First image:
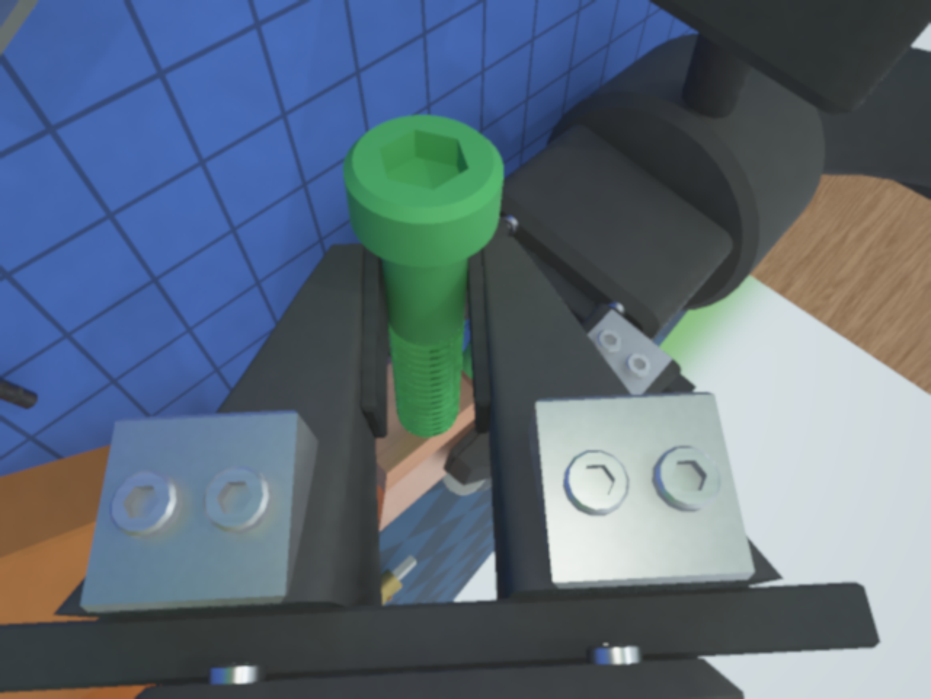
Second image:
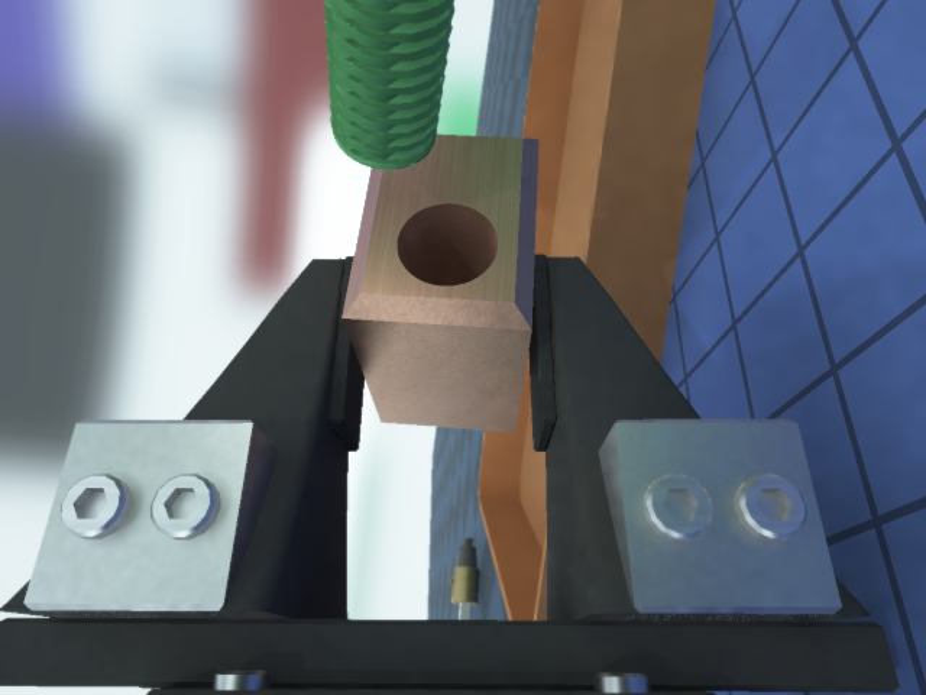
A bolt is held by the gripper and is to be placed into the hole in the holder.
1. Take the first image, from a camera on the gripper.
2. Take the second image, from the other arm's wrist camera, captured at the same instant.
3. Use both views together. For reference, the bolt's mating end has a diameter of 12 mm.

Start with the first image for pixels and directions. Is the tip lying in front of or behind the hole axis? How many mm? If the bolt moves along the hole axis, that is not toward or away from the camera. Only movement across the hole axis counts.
in front, 10 mm

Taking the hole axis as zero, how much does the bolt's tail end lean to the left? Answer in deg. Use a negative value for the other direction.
7.4

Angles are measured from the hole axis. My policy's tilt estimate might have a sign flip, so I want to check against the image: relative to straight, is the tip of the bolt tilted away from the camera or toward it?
The tip is tilted toward the camera.

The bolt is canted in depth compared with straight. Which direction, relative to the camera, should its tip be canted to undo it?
Away from the camera

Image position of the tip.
(427, 411)

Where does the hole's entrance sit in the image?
(423, 386)

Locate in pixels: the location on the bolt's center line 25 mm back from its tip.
(426, 333)

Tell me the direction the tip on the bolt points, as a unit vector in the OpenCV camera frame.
[-0.04, 0.57, 0.82]

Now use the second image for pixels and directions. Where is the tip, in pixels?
(384, 132)

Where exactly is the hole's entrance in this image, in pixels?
(447, 243)

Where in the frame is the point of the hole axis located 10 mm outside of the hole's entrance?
(443, 187)

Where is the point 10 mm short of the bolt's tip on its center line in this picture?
(387, 57)

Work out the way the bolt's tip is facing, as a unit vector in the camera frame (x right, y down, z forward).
[-0.14, 0.44, 0.89]

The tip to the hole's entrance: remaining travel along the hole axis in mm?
11 mm

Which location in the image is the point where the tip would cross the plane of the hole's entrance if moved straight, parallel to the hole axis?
(395, 196)

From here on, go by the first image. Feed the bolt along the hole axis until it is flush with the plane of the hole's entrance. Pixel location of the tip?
(422, 431)
